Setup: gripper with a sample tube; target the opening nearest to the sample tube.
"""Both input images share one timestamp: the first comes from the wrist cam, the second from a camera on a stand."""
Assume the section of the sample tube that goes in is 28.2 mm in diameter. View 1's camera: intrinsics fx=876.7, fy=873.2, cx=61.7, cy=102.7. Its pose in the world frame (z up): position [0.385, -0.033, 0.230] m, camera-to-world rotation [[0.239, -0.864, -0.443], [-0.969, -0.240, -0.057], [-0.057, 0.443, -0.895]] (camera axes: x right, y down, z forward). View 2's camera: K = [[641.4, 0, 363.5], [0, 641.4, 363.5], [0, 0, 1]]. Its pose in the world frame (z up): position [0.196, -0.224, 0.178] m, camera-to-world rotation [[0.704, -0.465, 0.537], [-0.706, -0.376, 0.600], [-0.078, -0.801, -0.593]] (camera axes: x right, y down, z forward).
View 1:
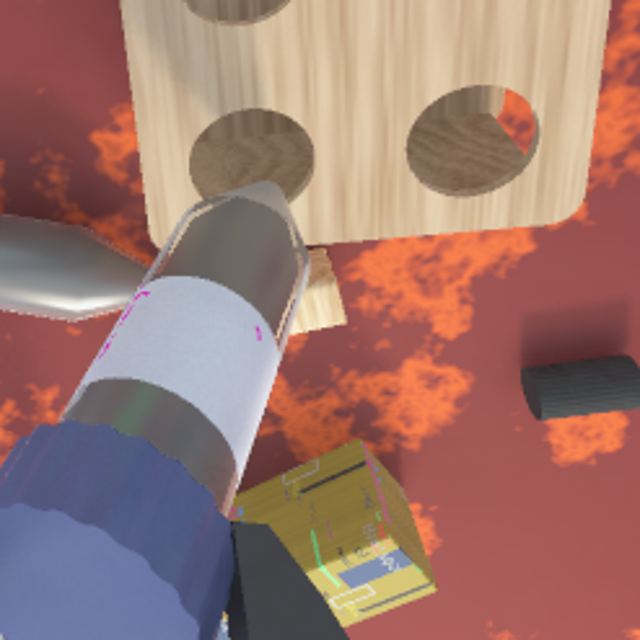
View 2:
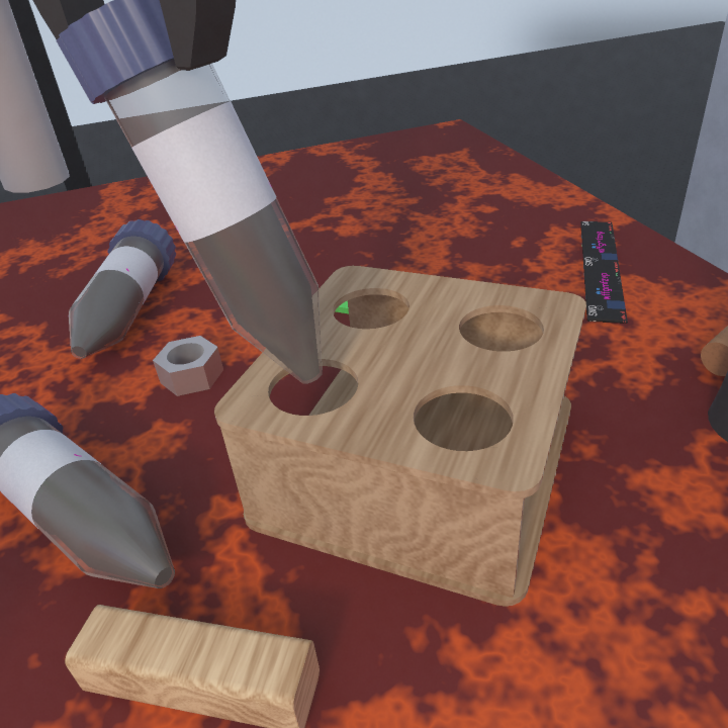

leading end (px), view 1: [268, 194]
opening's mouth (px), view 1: [251, 164]
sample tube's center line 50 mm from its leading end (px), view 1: [204, 330]
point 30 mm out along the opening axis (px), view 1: [271, 238]
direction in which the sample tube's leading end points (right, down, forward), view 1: [0.42, -0.41, 0.81]
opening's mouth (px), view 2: [313, 385]
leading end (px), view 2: [311, 377]
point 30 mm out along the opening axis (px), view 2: [300, 306]
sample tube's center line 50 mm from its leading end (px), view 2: [235, 229]
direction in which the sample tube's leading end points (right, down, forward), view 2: [0.39, 0.83, 0.39]
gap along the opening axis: 7.1 mm
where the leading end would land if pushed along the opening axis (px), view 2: [314, 395]
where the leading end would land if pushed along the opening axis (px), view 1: [263, 178]
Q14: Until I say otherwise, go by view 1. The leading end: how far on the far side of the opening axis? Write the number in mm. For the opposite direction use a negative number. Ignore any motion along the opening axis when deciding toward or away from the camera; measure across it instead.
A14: 4.6
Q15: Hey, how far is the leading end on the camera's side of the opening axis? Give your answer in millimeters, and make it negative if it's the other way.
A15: -4.6
